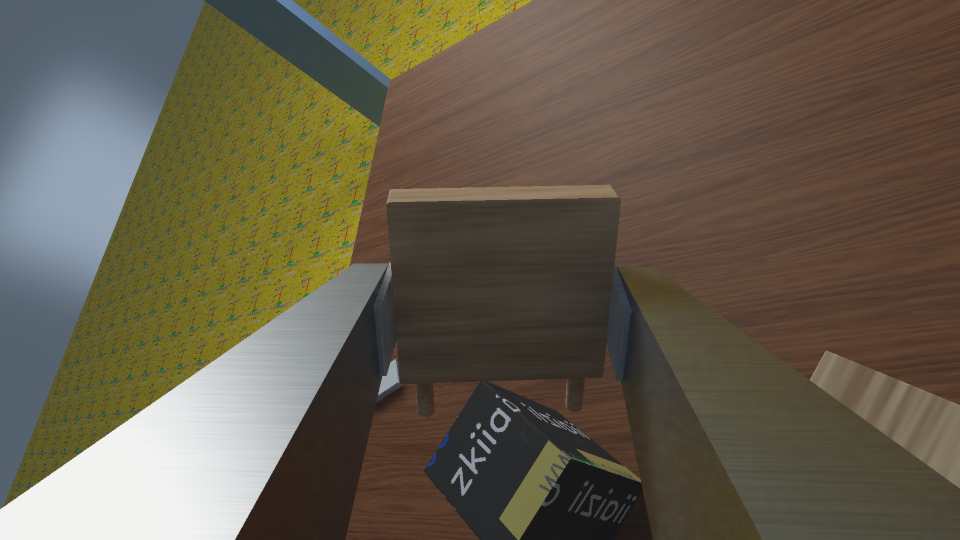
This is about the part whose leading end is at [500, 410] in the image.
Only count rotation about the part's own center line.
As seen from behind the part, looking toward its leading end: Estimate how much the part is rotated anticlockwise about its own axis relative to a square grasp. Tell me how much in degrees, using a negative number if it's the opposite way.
4.8
